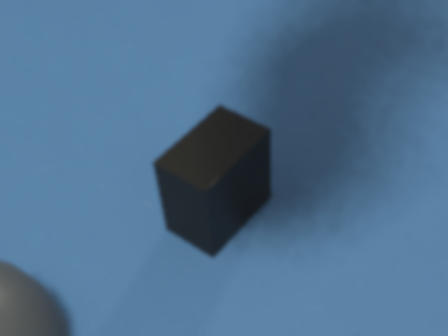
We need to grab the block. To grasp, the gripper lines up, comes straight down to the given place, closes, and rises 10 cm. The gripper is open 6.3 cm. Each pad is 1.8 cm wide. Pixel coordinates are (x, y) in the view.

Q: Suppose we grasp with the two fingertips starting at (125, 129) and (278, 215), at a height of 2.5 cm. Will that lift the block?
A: Yes
